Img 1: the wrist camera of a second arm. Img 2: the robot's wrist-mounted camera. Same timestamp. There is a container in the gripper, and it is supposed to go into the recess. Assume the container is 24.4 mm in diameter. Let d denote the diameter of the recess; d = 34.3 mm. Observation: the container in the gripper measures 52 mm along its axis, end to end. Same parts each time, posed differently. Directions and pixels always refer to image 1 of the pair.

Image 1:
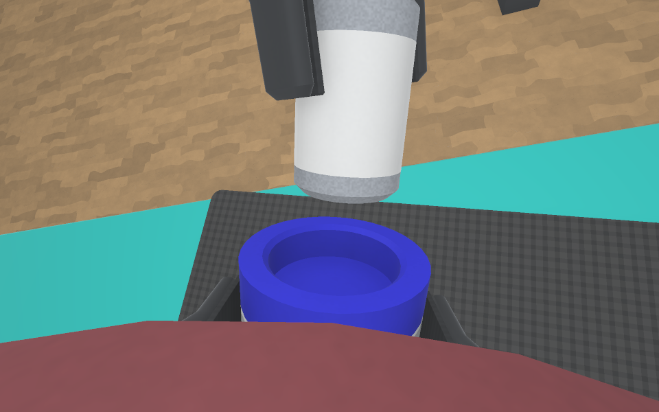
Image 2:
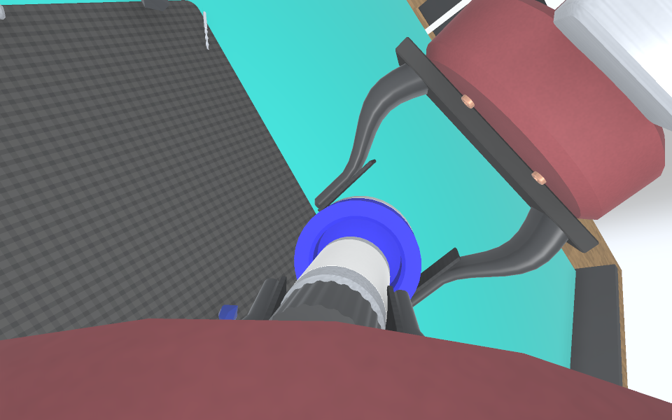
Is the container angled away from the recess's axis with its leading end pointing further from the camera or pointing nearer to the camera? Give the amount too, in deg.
nearer, 3°
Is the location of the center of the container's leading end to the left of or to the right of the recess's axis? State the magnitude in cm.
right, 0.16 cm
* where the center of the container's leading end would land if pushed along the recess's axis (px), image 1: [340, 257]

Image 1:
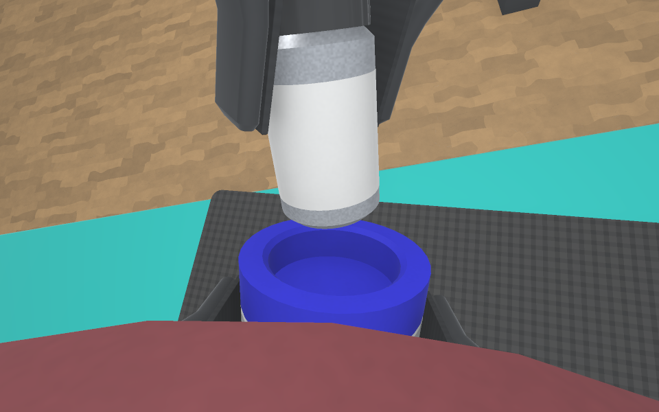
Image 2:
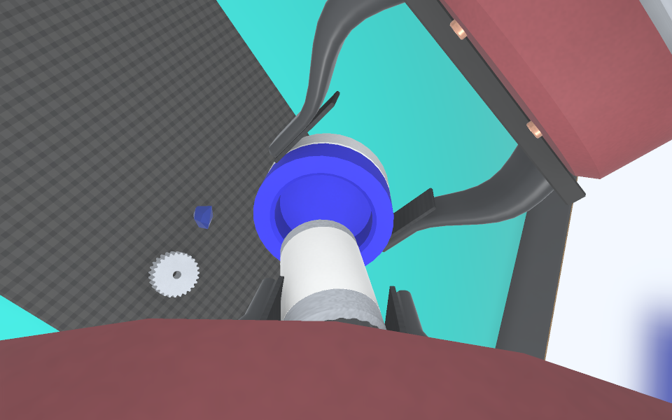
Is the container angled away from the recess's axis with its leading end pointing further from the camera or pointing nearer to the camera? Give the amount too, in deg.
further, 8°
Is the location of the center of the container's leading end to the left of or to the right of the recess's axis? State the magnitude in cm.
left, 0.16 cm
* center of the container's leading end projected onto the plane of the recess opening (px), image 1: [328, 248]

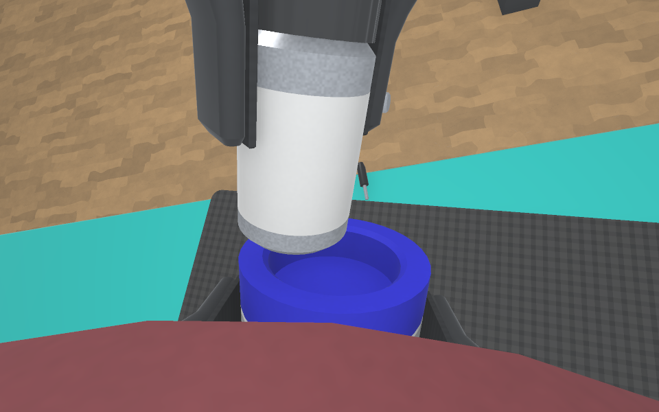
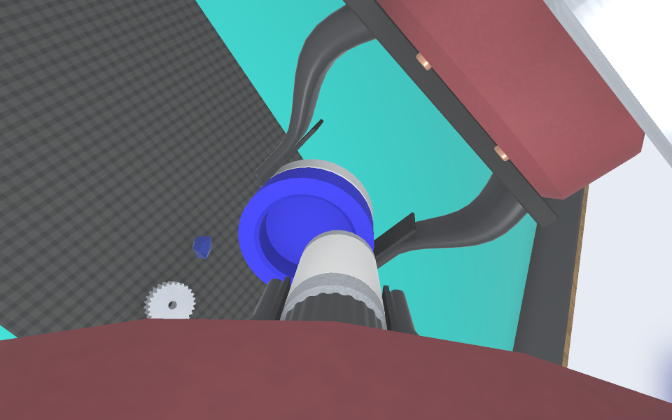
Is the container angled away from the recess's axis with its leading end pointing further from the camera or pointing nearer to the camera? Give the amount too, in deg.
further, 8°
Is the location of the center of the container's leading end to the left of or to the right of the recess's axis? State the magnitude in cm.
left, 1.05 cm
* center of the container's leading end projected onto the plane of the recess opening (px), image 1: [292, 265]

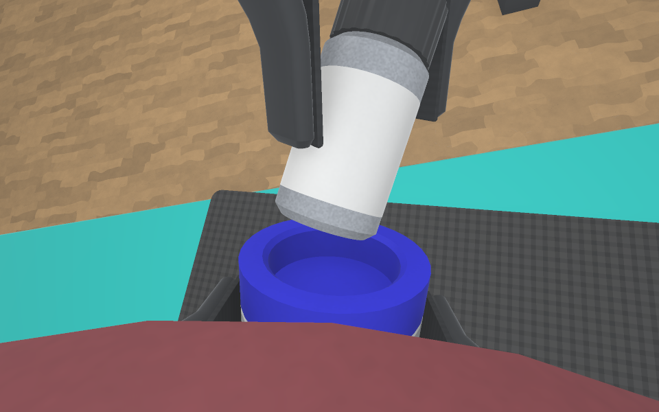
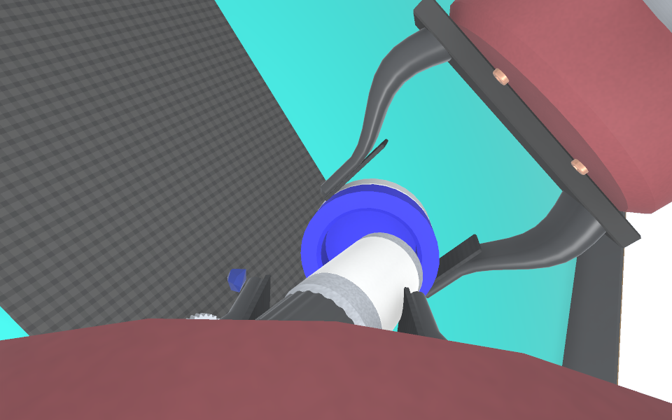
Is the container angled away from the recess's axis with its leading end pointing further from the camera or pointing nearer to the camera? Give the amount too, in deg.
nearer, 17°
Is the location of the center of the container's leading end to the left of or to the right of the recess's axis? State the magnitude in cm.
left, 0.32 cm
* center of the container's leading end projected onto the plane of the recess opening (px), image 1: [321, 264]

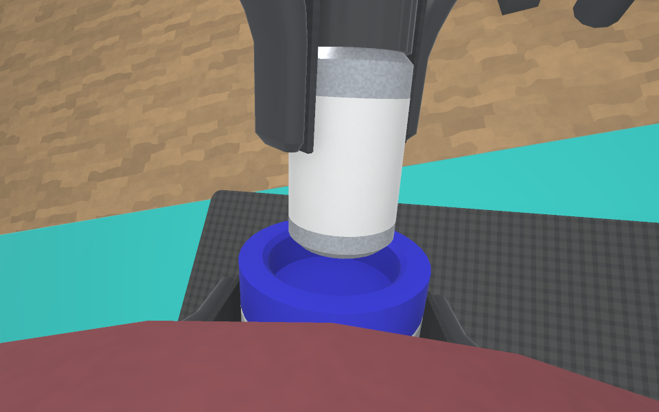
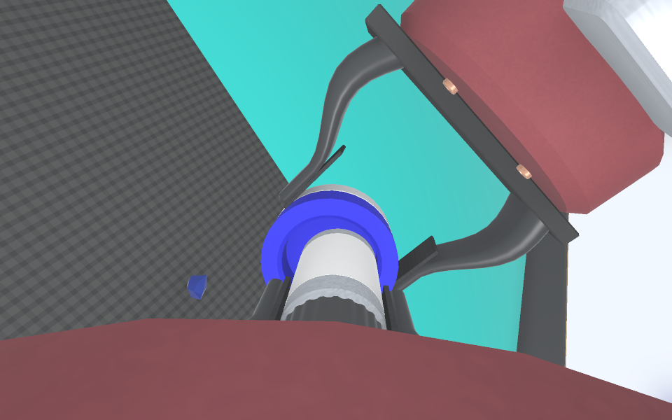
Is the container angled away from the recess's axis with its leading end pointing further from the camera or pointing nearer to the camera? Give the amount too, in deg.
nearer, 1°
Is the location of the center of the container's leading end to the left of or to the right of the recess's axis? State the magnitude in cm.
right, 0.12 cm
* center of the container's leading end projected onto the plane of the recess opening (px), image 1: [338, 265]
